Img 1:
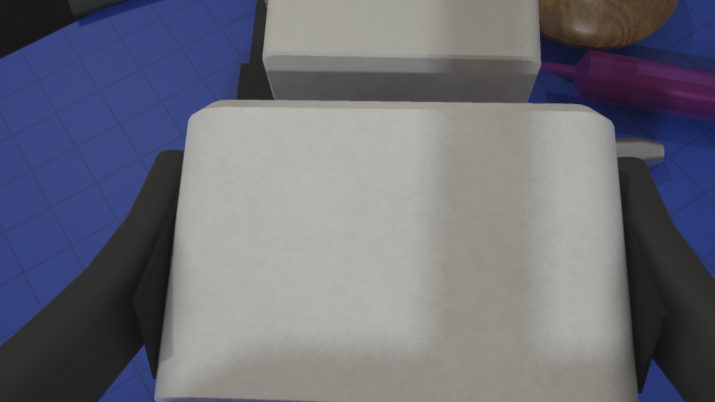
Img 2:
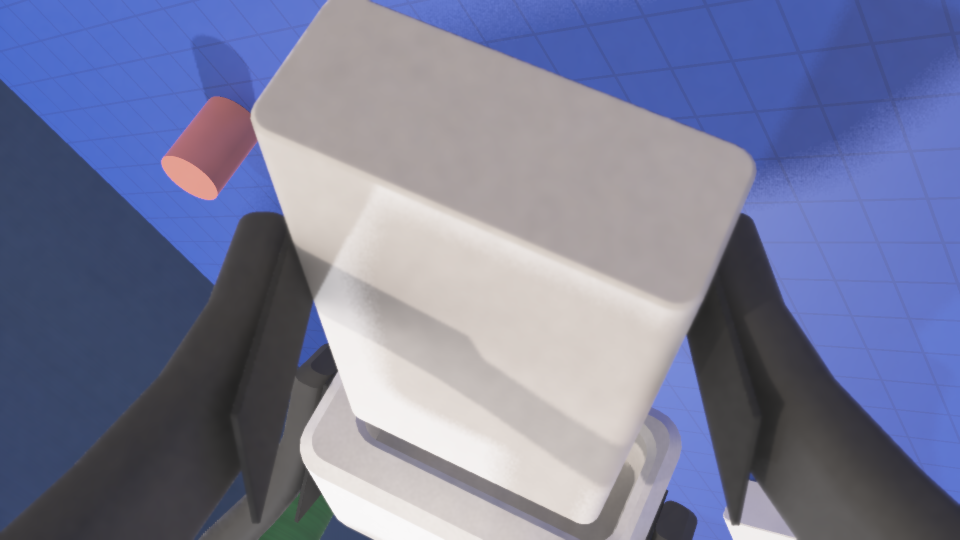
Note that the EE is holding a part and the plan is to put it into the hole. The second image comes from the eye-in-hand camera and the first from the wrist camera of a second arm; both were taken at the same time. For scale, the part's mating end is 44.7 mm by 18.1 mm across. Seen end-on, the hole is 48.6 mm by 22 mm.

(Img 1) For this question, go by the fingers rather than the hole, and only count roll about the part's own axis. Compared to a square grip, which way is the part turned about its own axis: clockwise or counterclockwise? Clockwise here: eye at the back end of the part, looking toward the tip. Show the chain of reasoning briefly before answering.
Across its tip, its midline runs from x=270, y=81 to x=531, y=87
Square in the fingers, that would run from x=275, y=52 to x=509, y=112
So it's rolled about 25° clockwise
So: clockwise

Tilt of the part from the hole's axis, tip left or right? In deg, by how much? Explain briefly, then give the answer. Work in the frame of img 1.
Tip at x=399, y=84
10 mm back along its center line: x=401, y=33
If it were straight, that would be at x=400, y=33
The difference has a component of 0.6 px right
At about 5.81 px/mm, that's 0.6 / 5.81 = 0.1 mm
Its back end leans asin(0.1 / 10) = 1° that way, so its tip points left
So: 1° left

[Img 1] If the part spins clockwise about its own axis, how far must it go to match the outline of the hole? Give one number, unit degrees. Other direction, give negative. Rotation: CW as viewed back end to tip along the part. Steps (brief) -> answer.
Across its tip, its midline runs from x=270, y=81 to x=531, y=87
Matched to the hole, that would run from x=270, y=81 to x=531, y=86
So it's rolled about 0°
So: 0

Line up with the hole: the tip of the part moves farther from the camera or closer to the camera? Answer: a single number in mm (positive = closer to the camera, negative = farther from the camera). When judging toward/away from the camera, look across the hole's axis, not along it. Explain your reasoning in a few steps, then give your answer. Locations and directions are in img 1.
Img 1: tip at x=399, y=84, hole at x=407, y=154
Img 2: tip at x=490, y=421, hole at x=504, y=431
Let g be the gap along the axis, d the offset away from img 1's camera, and s the offset to the right in img 1
s ≈ -1.5 mm
In img 1 it looks 11.7 mm out along the axis: 0.91 g - 0.4 d = 11.7
In img 2 it looks 1.5 mm out along the axis: 0.29 g + 0.88 d - 0.38 s = 1.5
Solving: g = 11.6 mm, d = -2.8 mm
So: -2.8

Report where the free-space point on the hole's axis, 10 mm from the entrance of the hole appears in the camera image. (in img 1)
x=408, y=100

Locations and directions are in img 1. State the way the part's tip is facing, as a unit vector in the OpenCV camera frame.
[-0.04, 0.94, -0.35]

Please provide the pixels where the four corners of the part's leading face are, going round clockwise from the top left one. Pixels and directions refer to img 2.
x=397, y=325, x=632, y=432, x=590, y=526, x=349, y=411

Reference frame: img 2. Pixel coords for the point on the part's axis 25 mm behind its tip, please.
x=492, y=369

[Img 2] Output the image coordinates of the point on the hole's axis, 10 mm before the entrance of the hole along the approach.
x=505, y=414

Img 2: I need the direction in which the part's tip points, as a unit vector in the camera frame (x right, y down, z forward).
[0.00, 0.43, 0.90]

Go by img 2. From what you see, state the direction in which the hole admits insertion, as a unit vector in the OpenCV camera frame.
[0.00, 0.43, 0.90]

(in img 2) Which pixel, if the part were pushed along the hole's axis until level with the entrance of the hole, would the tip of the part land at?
x=490, y=441

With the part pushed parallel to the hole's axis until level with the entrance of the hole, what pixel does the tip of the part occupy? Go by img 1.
x=398, y=147

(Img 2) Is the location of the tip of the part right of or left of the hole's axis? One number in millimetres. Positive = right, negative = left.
-2.6

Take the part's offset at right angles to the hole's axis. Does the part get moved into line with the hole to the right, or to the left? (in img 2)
right
